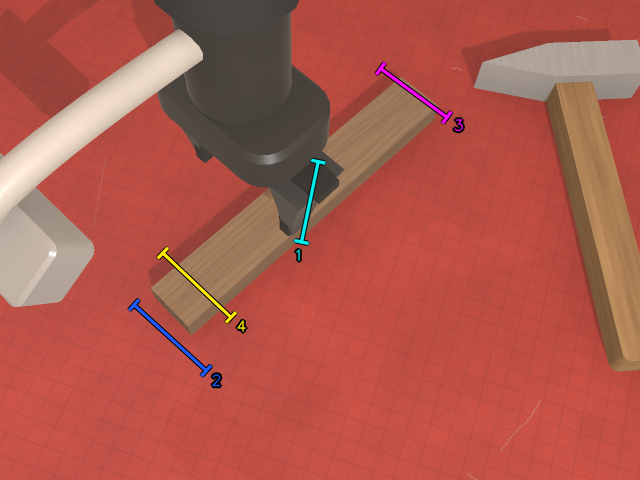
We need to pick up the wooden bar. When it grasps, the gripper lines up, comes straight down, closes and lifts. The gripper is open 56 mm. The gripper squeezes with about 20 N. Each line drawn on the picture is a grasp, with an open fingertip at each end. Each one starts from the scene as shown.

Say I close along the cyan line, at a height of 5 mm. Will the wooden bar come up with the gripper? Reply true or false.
false

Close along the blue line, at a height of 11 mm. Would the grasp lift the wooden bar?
No.
